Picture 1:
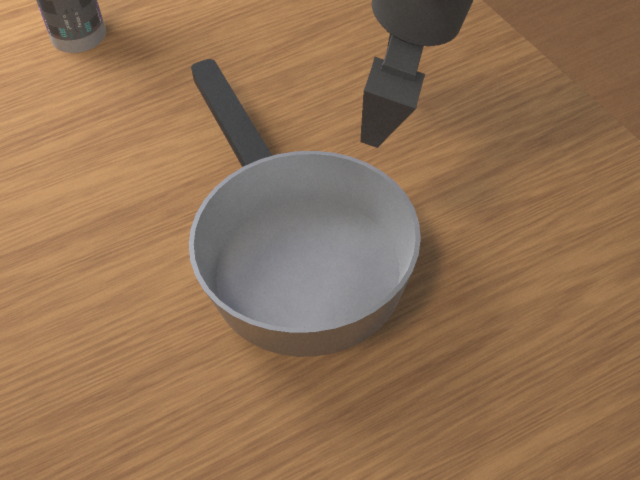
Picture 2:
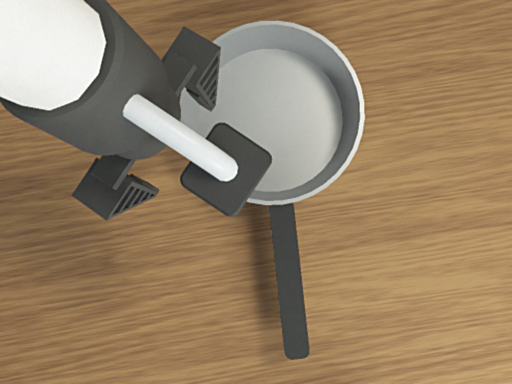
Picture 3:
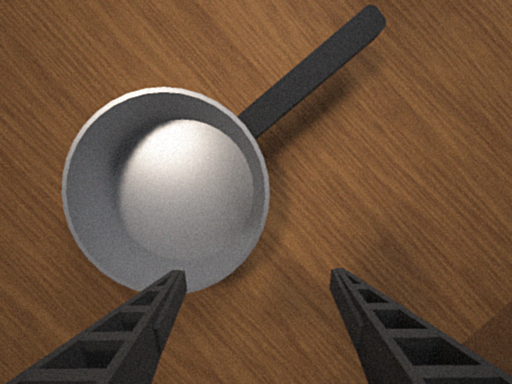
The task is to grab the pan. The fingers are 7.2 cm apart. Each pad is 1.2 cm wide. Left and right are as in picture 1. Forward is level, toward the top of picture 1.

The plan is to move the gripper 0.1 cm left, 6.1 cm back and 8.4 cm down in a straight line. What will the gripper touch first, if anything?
The pan
